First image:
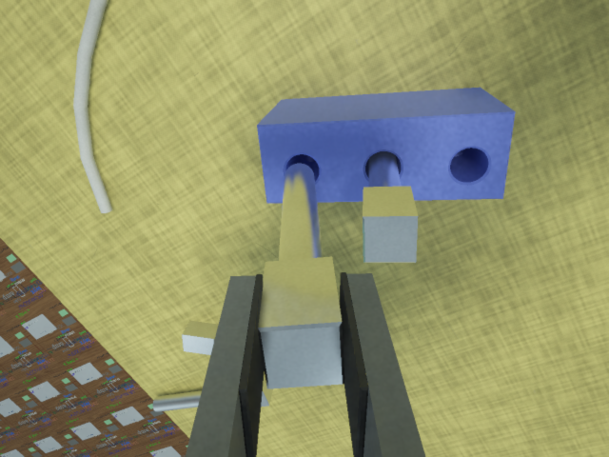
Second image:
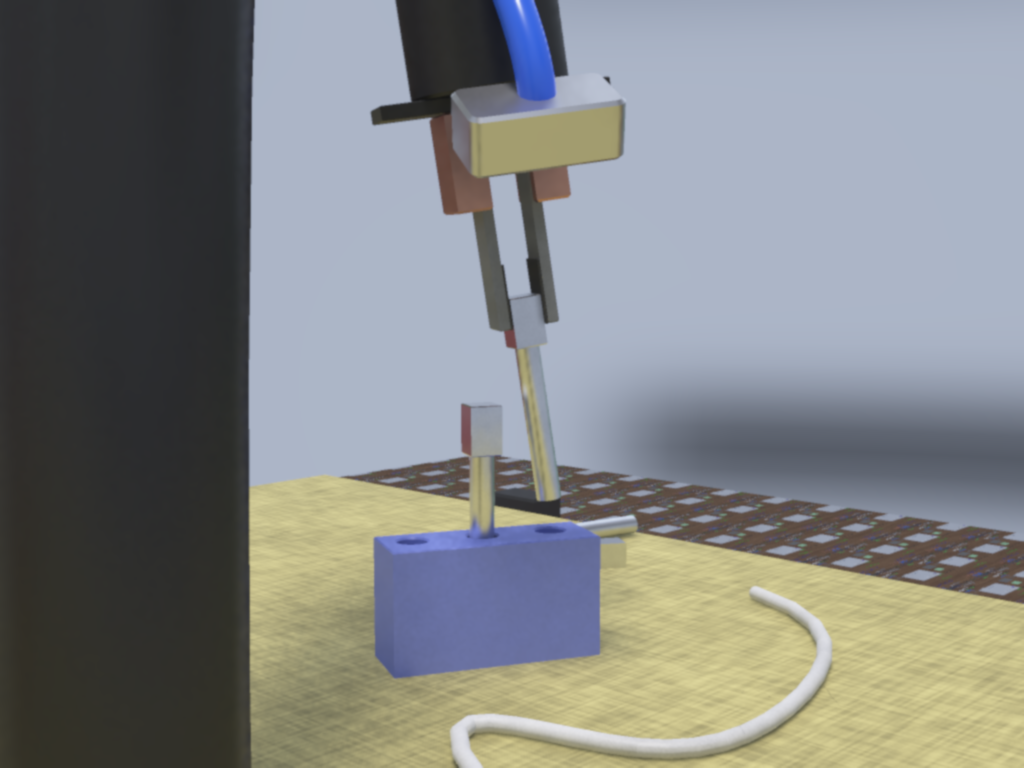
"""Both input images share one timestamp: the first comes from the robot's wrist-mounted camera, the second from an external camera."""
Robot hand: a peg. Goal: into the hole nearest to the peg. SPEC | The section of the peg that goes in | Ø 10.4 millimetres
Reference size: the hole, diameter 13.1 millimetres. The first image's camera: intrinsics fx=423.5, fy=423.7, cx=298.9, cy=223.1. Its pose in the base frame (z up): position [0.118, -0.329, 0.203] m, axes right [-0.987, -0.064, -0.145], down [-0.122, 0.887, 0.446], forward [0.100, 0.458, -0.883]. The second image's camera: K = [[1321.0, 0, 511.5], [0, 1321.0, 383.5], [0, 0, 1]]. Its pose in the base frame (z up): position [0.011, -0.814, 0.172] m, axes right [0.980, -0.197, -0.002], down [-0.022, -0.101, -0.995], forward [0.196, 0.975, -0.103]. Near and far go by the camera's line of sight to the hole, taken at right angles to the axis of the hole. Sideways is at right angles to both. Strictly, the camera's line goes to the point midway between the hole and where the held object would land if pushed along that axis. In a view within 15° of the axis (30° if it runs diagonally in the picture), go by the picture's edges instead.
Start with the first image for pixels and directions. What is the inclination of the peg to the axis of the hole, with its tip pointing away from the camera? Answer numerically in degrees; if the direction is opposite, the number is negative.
3.6
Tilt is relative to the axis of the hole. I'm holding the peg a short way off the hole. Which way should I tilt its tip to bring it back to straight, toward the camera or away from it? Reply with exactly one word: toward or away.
toward
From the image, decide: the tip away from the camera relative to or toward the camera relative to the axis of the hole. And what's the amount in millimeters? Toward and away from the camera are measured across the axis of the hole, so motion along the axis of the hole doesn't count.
toward, 3.2 mm
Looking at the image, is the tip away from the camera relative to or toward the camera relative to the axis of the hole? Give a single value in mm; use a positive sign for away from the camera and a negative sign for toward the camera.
-3.2
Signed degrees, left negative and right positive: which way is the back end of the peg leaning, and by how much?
+7.9°
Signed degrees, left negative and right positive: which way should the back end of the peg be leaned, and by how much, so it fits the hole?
-7.9°
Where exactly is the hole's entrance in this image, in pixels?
(302, 171)
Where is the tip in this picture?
(299, 177)
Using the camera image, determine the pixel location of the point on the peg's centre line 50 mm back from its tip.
(300, 248)
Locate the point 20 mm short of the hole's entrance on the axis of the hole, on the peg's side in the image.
(294, 191)
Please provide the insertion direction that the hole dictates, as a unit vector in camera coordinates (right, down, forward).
[0.14, -0.45, 0.88]
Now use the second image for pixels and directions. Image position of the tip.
(549, 497)
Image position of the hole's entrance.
(549, 529)
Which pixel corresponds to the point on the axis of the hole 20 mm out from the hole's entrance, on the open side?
(549, 483)
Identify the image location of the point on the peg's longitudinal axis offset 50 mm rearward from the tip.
(532, 382)
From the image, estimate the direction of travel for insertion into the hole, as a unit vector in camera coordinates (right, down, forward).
[0.00, 0.99, 0.10]
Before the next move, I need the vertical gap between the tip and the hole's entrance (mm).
14.6 mm
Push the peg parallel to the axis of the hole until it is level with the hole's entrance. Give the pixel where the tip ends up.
(549, 531)
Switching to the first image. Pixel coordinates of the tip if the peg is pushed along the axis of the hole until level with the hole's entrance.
(304, 164)
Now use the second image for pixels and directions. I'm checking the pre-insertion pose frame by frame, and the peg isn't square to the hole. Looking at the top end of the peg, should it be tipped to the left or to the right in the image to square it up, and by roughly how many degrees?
To the right, about 8.2°
